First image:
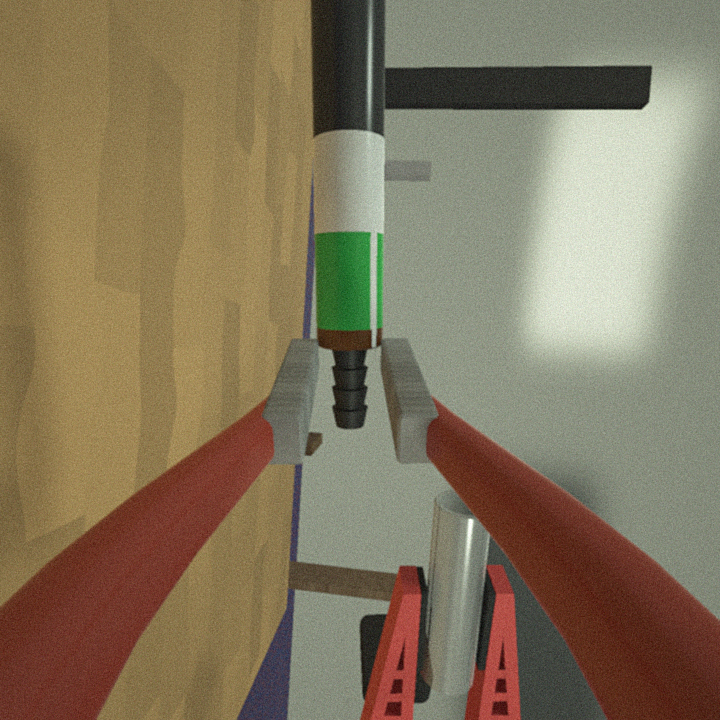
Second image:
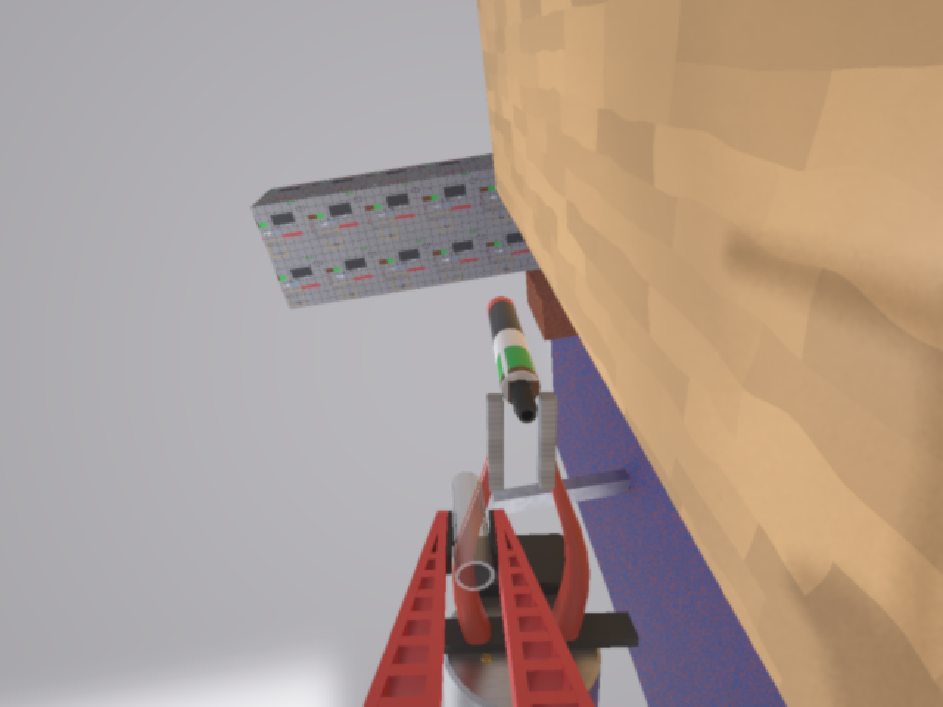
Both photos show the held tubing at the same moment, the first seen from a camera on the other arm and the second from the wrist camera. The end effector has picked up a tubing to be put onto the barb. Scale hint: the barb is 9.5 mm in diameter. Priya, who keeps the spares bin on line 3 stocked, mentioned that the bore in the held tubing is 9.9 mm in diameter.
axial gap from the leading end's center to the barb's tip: 9.3 mm
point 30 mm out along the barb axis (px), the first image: (350, 528)
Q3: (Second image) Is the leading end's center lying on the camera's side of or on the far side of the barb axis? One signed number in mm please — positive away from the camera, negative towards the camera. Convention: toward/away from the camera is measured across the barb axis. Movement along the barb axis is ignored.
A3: 21.9
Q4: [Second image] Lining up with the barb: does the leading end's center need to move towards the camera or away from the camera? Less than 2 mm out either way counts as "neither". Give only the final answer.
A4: towards
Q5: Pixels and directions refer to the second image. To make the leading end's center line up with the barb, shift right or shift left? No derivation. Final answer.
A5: right
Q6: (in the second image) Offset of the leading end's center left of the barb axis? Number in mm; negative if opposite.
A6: 26.8
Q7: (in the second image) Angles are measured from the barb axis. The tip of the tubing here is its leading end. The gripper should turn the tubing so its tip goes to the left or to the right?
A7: So the tip goes to the right.
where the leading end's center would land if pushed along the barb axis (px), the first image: (465, 462)
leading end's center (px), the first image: (463, 502)
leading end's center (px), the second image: (465, 484)
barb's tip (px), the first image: (350, 424)
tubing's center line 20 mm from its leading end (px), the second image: (469, 521)
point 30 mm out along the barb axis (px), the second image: (539, 463)
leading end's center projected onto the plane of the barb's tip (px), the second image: (465, 469)
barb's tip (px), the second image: (527, 415)
